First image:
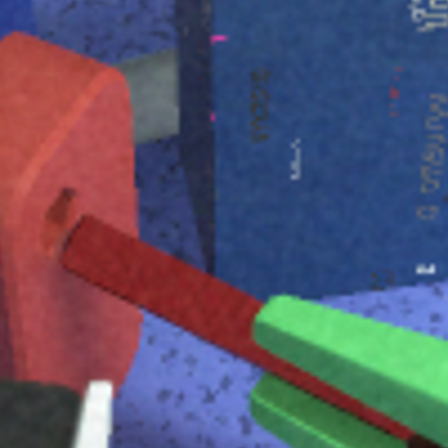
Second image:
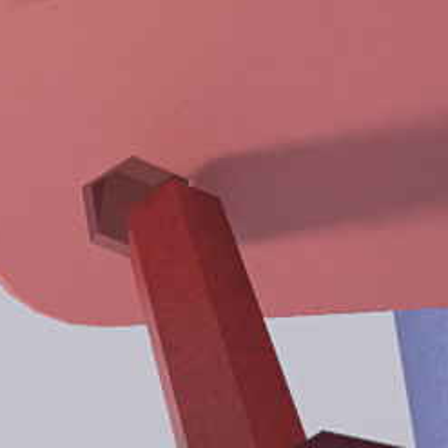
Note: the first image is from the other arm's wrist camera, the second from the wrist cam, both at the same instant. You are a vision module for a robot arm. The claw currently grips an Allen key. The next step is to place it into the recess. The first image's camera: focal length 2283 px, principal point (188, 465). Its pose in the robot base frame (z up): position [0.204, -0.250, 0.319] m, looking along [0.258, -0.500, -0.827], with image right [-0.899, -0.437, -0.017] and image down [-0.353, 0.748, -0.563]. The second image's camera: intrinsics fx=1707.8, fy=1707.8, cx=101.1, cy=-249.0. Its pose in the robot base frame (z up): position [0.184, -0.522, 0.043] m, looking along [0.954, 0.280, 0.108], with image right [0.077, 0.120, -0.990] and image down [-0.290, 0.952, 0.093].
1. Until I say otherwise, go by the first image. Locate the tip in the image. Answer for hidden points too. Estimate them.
(72, 240)
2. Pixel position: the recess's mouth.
(58, 221)
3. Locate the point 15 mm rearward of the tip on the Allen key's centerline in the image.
(161, 285)
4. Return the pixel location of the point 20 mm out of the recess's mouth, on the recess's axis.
(177, 270)
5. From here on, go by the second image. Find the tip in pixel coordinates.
(173, 224)
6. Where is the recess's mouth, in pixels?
(142, 211)
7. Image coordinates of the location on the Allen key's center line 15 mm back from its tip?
(203, 321)
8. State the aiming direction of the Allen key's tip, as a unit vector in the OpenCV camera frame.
[-0.12, -0.27, 0.96]
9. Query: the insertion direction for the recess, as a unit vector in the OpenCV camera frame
[0.07, -0.33, 0.94]
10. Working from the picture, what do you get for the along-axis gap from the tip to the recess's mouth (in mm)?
2 mm
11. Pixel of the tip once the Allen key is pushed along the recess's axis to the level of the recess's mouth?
(174, 209)
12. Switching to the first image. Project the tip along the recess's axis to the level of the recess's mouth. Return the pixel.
(59, 234)
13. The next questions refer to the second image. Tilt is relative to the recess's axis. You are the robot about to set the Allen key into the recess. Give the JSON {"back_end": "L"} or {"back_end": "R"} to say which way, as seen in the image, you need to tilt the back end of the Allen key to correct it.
{"back_end": "L"}
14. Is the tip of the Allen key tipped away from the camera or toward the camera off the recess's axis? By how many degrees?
Away, 4°
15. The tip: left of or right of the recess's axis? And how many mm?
Right, 3 mm
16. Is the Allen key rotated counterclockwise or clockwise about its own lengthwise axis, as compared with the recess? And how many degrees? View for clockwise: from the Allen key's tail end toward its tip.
Clockwise, 4°
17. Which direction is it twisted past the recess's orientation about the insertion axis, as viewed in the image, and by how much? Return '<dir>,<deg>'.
clockwise,4
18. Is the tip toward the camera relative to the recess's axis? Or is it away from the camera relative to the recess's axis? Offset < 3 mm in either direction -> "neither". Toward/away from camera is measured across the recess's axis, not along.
neither
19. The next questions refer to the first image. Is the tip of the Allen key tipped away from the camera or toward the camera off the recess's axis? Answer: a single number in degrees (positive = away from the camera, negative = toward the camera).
-11
